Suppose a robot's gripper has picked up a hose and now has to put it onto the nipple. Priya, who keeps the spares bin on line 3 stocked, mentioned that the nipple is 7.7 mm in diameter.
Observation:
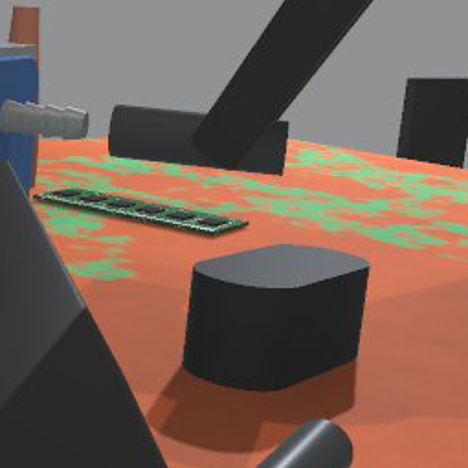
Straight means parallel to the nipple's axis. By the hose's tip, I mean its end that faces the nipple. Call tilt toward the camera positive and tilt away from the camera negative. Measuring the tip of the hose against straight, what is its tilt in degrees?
+3.5°
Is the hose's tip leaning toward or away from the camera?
It's leaning toward the camera.
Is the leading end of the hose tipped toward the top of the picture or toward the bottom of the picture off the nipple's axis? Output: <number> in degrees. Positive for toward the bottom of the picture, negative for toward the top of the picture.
0.6
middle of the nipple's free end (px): [85, 125]
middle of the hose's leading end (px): [113, 130]
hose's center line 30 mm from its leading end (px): [251, 145]
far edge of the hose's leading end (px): [117, 130]
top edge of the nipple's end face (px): [87, 112]
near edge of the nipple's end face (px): [82, 125]
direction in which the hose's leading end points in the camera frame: [-0.95, -0.12, 0.28]
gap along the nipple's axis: 7 mm
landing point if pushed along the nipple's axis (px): [83, 126]
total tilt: 3.6°
